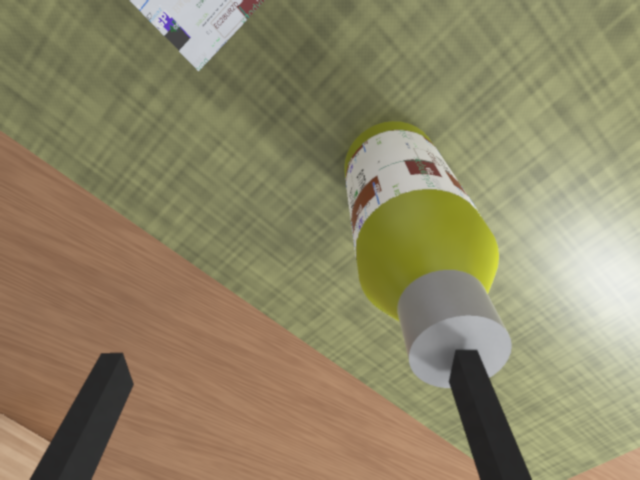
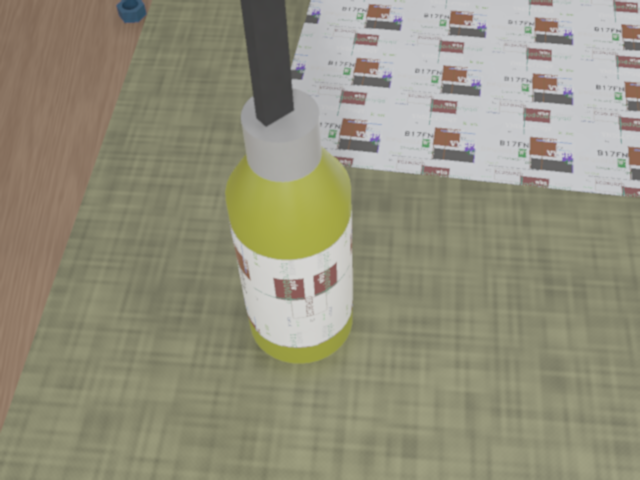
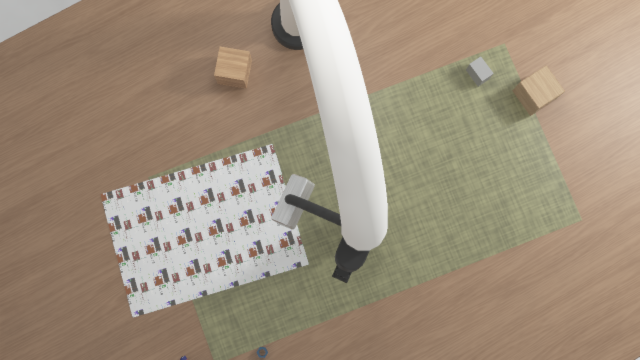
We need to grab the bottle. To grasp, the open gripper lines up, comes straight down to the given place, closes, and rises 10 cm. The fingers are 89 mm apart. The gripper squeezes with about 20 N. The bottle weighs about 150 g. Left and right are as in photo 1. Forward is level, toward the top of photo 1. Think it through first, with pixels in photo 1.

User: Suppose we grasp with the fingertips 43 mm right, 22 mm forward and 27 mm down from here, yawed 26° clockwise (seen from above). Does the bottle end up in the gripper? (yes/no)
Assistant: Open fingertips: (301, 190) and (549, 298)
Their height above the table: 111 mm
Way in: clear.
The fingers overlap it by 25 mm from their tips.
They meet a corner or a slope.
That's too steep for friction to hold.
Answer: no
